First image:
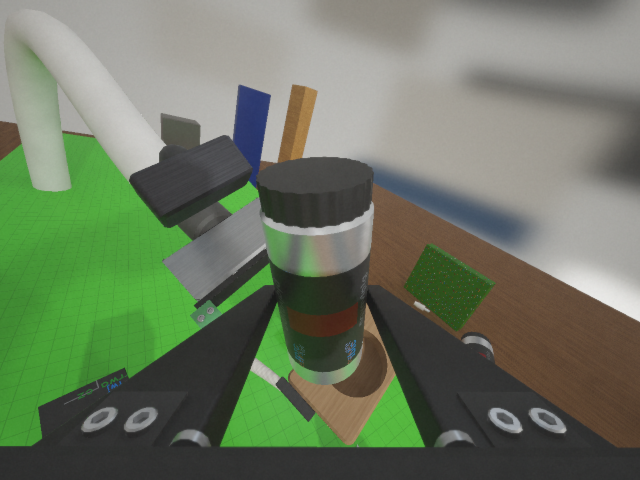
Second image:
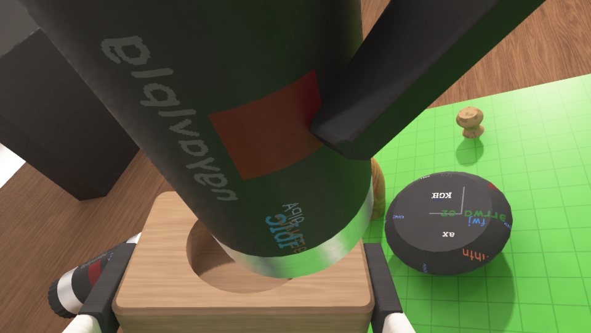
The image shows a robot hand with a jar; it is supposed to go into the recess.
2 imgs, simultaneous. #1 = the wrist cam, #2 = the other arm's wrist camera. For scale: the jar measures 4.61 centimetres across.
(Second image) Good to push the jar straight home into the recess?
Not yet. Swing the jar's back end 13.8° right and 14.2° farther from the camera, pivoting on its leading end. Shift the jar 14 mm left and 18 mm farther from the camera. Then guide it straight in.
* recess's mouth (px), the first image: [354, 359]
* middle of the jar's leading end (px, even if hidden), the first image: [324, 348]
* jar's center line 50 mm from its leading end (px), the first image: [321, 291]
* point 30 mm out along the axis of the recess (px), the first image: [359, 349]
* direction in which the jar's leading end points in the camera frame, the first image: [0.05, 0.84, 0.54]
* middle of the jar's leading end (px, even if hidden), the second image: [292, 202]
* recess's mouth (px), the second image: [251, 238]
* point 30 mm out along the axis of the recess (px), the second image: [246, 176]
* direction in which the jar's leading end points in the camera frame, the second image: [0.20, 0.60, 0.78]
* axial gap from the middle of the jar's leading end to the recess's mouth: 34 mm
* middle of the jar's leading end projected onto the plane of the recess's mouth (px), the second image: [291, 275]
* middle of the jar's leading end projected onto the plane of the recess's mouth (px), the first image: [324, 359]
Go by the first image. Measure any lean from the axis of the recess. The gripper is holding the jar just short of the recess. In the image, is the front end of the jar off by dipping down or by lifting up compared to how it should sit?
down
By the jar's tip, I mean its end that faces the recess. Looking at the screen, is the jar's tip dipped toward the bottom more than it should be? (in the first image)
Yes
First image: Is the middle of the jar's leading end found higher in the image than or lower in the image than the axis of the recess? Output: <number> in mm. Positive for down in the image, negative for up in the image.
0
